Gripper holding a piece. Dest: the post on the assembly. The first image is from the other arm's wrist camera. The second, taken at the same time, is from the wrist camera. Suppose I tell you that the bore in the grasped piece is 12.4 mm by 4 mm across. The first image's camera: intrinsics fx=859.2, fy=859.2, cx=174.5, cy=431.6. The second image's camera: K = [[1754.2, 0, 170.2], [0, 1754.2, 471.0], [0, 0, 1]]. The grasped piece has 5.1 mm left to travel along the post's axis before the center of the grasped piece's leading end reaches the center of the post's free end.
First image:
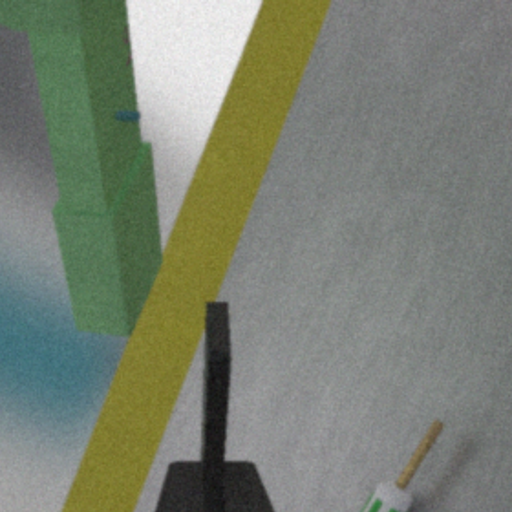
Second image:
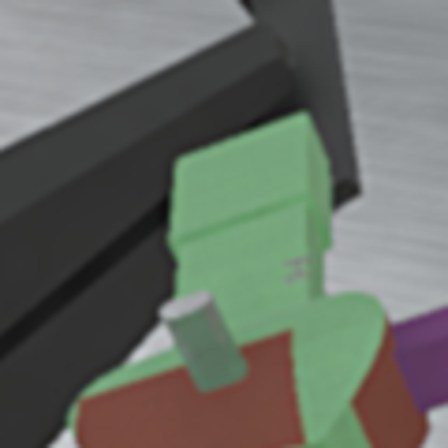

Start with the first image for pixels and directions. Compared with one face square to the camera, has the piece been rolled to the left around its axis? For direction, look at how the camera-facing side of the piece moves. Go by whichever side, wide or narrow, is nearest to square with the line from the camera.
Yes
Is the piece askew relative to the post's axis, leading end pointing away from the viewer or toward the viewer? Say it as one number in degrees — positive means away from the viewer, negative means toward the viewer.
0.2
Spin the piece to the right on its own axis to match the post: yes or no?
Yes
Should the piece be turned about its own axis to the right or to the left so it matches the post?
Right
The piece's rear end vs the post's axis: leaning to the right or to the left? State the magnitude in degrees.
Left, 3.8°
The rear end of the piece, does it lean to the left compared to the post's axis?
Yes
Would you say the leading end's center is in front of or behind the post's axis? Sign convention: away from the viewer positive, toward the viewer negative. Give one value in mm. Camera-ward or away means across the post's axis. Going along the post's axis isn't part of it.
0.2
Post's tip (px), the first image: (218, 325)
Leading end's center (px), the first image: (121, 295)
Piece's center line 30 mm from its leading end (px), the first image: (88, 72)
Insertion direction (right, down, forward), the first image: [0.00, 0.66, 0.75]
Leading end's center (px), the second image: (252, 162)
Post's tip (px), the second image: (315, 215)
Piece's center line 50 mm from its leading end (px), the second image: (248, 429)
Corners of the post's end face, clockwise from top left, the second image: (277, 232), (346, 188), (354, 197), (285, 241)
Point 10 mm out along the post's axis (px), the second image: (321, 263)
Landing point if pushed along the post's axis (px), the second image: (251, 139)
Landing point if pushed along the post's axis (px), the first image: (123, 324)
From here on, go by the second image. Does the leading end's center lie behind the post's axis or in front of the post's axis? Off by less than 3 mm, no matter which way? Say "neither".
In front
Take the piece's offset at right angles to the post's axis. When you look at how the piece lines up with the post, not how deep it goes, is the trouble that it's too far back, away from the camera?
No
